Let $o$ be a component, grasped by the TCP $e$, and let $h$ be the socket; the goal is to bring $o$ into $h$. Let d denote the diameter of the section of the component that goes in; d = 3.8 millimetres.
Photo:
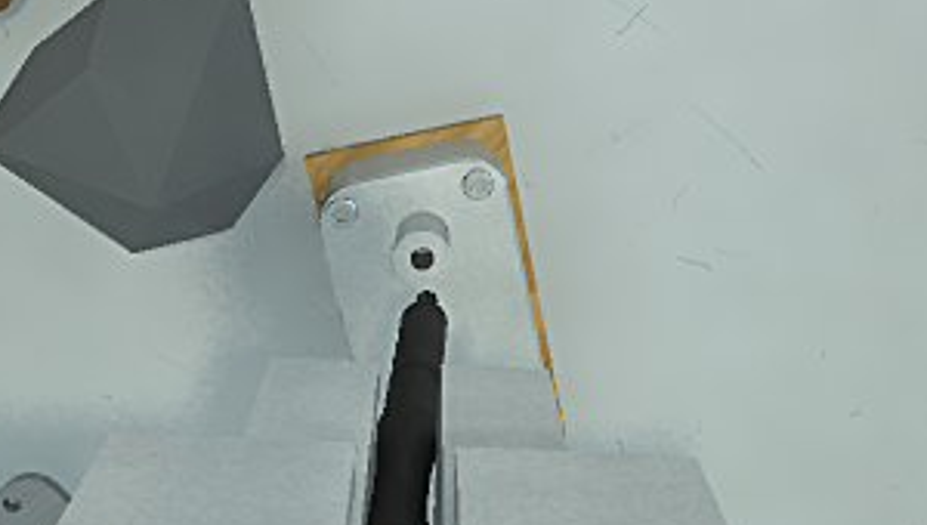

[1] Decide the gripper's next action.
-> Tilt the component's back end 2° right, pivoting on its tip. Shift the component 0.9 mm left and 2.4 mm toward the camera. Then slide it straight in.
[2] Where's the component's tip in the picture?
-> [427, 300]
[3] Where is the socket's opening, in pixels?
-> [422, 259]
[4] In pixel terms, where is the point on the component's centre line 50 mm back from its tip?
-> [410, 418]
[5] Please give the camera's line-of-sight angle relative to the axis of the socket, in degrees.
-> 16°
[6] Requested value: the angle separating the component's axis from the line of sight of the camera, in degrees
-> 18°
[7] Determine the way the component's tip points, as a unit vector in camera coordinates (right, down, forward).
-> [0.01, -0.33, 0.94]
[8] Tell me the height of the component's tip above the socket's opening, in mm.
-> 17.1 mm
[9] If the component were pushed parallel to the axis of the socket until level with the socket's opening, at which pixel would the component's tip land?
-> [427, 271]
